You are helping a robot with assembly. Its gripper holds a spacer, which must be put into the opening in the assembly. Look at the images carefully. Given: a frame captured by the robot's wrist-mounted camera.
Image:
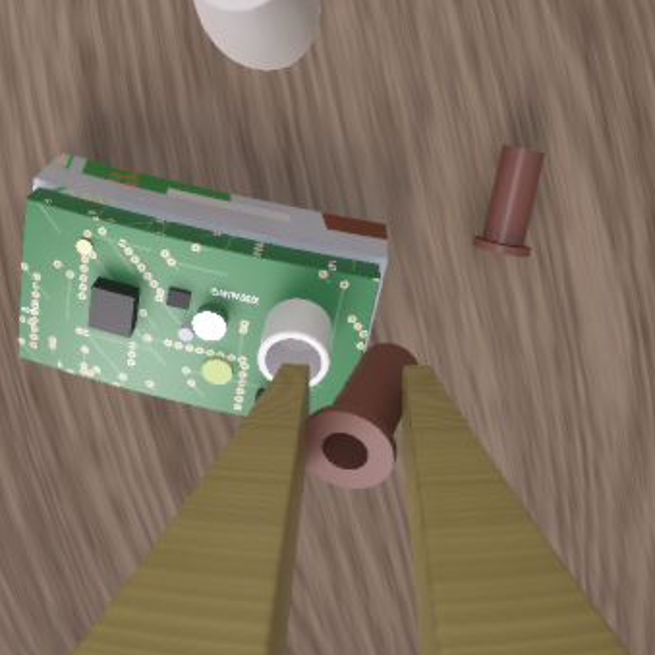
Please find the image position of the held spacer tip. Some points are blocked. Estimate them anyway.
[389, 369]
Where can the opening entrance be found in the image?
[293, 362]
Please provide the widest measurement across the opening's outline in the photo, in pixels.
57
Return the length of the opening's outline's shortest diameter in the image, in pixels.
46
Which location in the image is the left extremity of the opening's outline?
[264, 359]
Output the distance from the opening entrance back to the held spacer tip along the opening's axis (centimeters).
2.23
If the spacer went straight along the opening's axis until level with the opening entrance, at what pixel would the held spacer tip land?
[385, 309]
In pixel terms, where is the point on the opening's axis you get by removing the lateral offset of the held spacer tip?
[283, 425]
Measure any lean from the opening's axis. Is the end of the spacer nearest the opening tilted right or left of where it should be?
right
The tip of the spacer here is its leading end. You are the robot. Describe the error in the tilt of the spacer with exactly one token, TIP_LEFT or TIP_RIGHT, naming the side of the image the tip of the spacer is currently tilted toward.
TIP_RIGHT
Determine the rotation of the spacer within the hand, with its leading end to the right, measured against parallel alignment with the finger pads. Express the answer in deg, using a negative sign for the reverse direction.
16
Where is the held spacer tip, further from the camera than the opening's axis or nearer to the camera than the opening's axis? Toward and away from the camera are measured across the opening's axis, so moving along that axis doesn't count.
nearer
